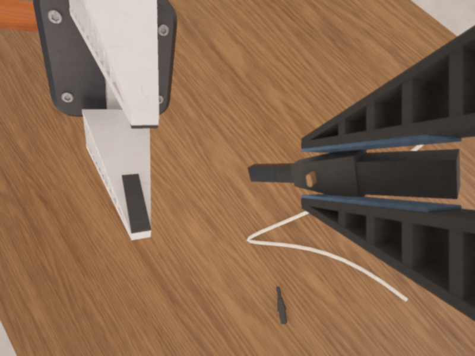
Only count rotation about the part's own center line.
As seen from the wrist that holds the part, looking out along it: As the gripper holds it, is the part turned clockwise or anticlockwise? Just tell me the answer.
Anticlockwise
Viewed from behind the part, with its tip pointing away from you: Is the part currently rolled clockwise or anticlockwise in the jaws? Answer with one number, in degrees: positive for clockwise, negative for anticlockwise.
-20
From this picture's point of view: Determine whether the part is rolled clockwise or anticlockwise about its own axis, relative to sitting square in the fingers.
Anticlockwise
